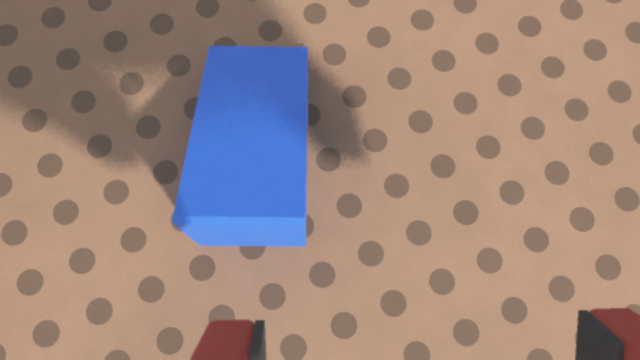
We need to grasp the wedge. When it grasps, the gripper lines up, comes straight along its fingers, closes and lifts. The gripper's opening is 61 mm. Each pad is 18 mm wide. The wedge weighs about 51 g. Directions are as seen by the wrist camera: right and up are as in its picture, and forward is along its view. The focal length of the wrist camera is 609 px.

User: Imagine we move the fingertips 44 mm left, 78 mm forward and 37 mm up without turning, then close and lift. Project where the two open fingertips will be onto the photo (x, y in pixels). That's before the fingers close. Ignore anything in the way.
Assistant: [153, 177] and [341, 172]

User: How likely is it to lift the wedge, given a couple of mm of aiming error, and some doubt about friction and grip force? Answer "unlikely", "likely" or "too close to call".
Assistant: likely
